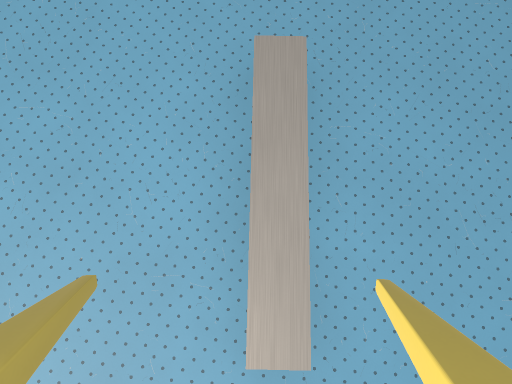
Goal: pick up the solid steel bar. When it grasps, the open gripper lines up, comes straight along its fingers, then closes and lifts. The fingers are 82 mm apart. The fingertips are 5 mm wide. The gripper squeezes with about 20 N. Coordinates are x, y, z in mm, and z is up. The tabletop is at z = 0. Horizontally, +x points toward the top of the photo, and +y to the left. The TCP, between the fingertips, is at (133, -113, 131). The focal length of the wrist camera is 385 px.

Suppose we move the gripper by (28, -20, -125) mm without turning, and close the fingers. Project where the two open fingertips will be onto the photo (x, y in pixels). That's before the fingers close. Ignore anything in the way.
(213, 240) and (344, 242)

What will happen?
It swings in the fingers, since they grip too far from its center of mass.
